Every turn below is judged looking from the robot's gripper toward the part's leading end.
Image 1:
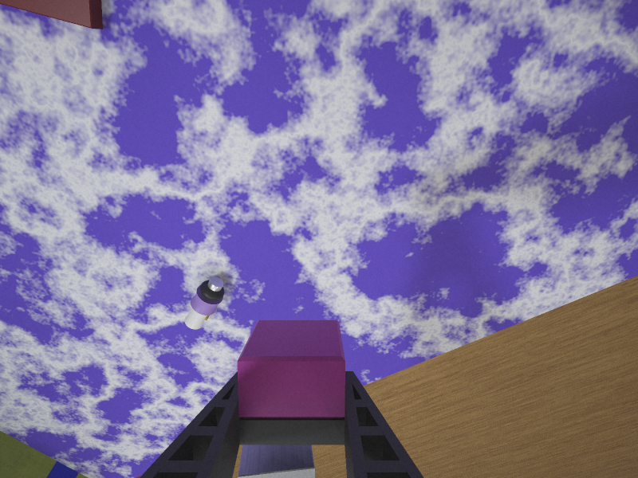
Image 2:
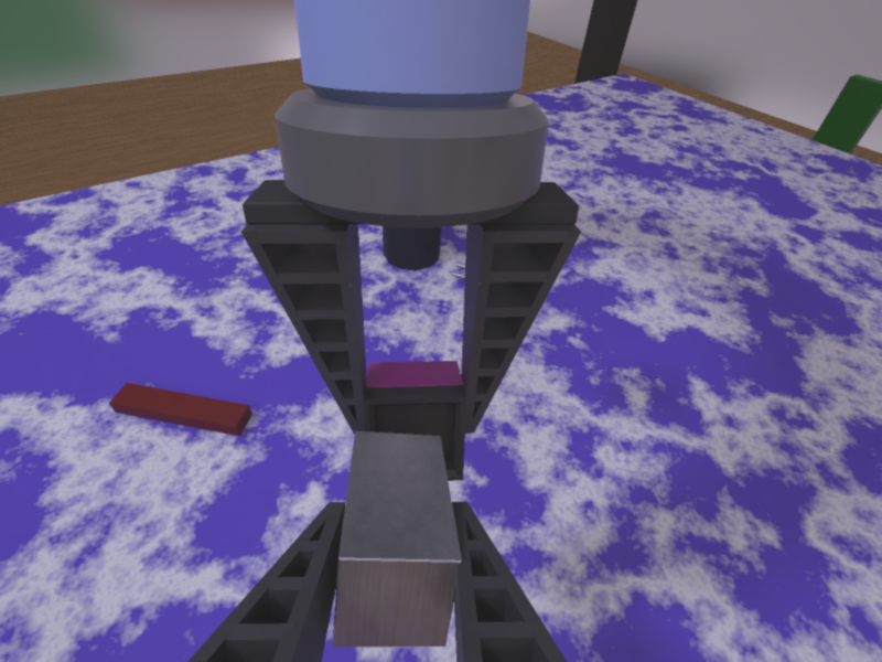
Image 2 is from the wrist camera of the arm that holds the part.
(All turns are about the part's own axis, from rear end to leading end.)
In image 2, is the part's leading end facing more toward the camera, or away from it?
away
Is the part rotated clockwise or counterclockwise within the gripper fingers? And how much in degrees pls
clockwise, 7 degrees
